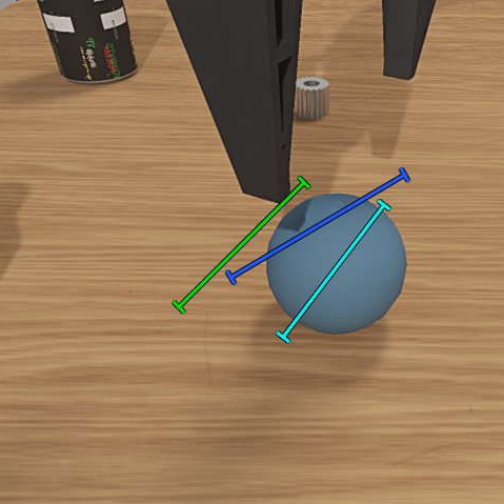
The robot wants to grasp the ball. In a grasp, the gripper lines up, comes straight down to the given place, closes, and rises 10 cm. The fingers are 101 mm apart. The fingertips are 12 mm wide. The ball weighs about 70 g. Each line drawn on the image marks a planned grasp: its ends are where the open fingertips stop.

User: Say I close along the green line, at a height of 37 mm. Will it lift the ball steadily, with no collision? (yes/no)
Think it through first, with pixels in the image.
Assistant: Open fingertips: [178, 307] and [304, 182]
Way in: clear.
Between the pads: nothing. They close 3 mm to the side of it.
Answer: no
